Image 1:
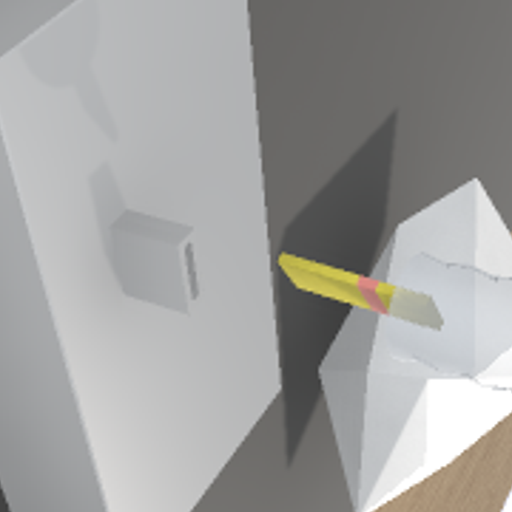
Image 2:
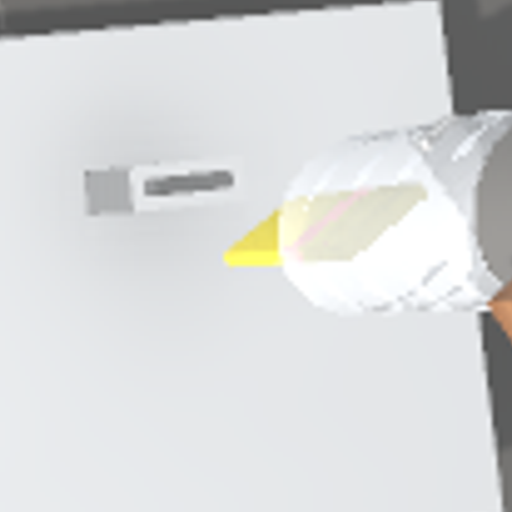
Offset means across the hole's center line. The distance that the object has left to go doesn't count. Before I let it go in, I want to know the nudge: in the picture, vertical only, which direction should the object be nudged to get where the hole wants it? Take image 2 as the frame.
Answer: Up
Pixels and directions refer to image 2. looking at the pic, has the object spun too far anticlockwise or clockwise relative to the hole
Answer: anticlockwise
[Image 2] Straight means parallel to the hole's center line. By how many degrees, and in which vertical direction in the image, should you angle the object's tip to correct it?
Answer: 1.7° up
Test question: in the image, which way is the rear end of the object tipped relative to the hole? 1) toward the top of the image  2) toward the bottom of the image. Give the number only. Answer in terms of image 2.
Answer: 1
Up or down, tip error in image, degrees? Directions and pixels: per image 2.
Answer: Down 1.7°
